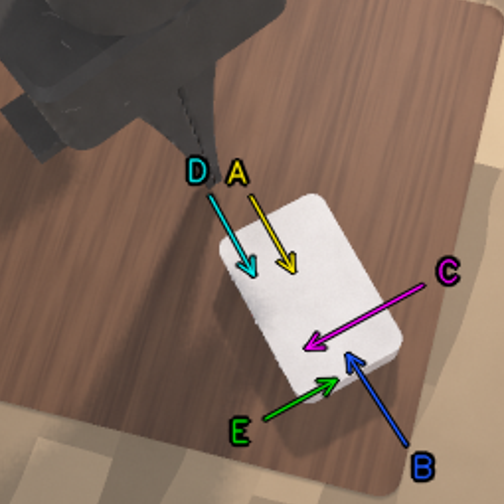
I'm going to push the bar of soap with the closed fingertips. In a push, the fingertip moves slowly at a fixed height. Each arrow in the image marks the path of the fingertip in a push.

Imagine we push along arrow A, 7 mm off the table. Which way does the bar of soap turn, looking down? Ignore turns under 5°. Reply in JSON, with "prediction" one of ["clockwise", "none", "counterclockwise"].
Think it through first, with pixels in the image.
The push goes from (251, 196) to (293, 271).
In the image, it goes mostly down.
The center of mass is at (310, 299).
The push's line passes through the center of mass.
Pushing down, through the center of mass, slides it with almost no turn.
Answer: {"prediction": "none"}
